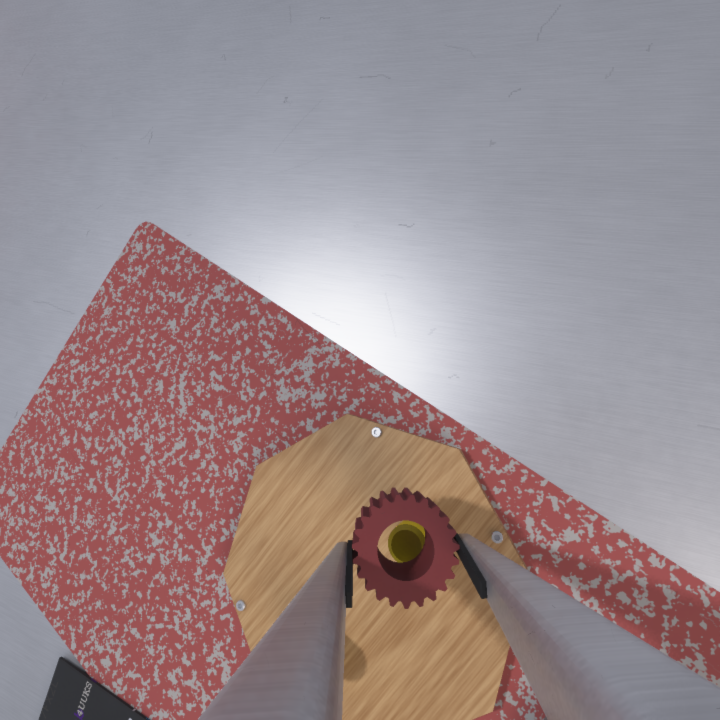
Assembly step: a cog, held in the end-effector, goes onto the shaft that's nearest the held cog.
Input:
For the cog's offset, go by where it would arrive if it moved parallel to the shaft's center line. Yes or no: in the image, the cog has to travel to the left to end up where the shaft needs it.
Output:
No
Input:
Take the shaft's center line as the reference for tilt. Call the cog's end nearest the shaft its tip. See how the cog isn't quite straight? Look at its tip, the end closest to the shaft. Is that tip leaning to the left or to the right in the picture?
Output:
Left
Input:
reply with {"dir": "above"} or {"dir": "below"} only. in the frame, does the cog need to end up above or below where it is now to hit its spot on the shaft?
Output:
{"dir": "below"}
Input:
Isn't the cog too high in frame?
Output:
Yes
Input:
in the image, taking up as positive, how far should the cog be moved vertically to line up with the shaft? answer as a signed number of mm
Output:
-4.3 mm
